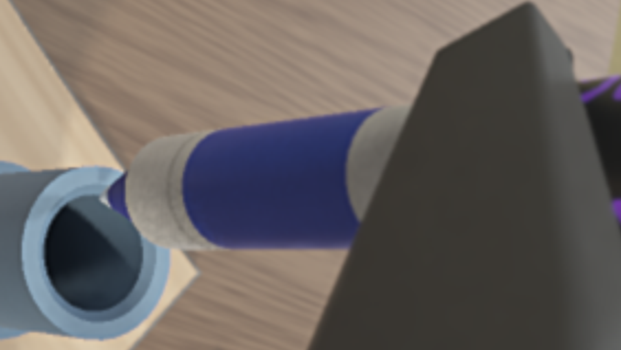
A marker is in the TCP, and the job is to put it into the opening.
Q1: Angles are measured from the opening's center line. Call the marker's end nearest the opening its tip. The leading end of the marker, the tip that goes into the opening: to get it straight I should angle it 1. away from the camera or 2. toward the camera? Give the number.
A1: 2
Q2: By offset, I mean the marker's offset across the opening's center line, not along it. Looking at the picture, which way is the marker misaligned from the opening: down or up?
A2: Up
